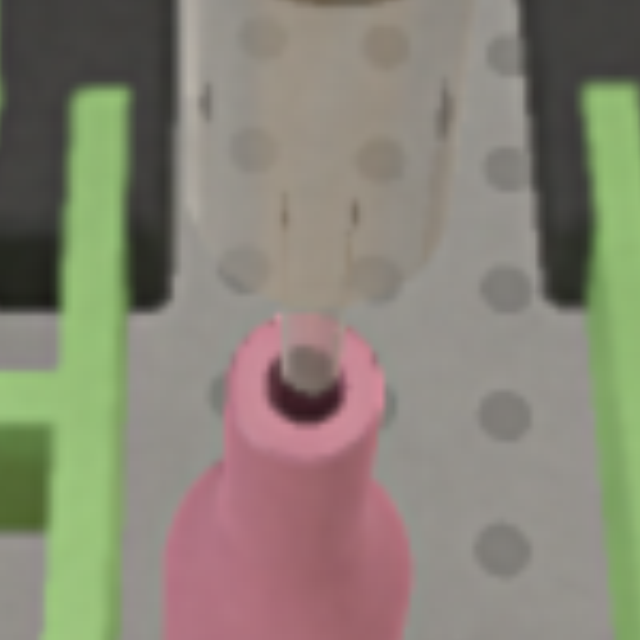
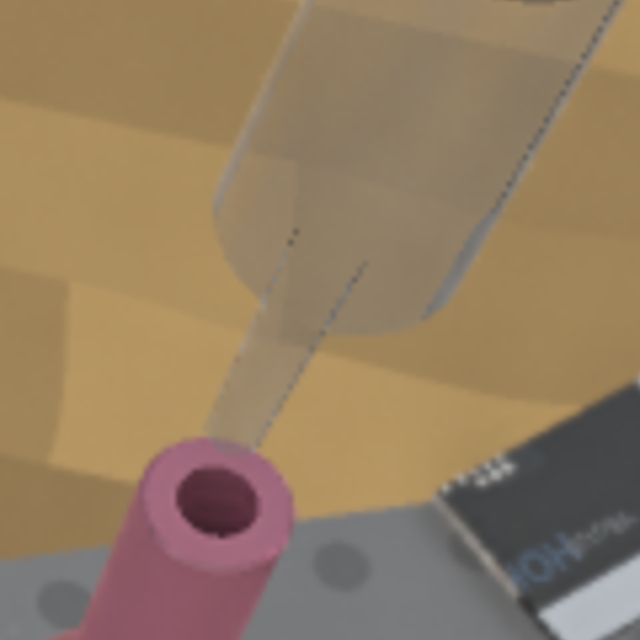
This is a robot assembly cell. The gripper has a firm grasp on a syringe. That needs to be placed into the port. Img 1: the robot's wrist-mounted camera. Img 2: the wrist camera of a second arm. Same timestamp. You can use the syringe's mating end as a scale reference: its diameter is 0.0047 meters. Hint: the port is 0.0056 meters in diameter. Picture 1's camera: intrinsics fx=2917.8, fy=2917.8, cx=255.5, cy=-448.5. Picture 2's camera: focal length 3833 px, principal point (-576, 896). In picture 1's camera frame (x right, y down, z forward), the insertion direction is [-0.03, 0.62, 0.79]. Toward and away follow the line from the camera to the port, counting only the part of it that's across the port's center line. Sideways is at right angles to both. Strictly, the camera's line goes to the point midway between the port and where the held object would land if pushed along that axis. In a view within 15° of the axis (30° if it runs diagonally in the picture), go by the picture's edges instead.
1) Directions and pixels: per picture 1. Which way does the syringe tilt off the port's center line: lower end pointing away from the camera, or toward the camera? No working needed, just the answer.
toward

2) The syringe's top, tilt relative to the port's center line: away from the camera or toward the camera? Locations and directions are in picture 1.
away

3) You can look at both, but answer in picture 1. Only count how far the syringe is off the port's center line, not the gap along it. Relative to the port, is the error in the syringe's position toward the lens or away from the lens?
Toward the lens

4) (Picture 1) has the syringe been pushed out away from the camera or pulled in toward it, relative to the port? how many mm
pulled in toward the camera, 1.3 mm

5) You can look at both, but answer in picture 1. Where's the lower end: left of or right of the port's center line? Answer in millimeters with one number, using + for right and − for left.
0.2
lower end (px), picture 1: (310, 365)
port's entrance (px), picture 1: (305, 385)
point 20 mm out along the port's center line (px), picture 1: (318, 257)
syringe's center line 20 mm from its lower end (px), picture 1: (318, 217)
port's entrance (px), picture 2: (217, 501)
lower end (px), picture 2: (233, 432)
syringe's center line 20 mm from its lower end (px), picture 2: (322, 261)
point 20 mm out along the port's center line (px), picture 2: (294, 329)
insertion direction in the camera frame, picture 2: [-0.05, 0.44, 0.90]
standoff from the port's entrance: 6.5 mm
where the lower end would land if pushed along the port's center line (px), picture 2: (210, 485)
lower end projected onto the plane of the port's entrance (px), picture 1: (306, 404)

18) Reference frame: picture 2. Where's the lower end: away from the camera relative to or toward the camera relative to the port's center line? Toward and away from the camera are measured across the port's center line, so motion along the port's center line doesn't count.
away
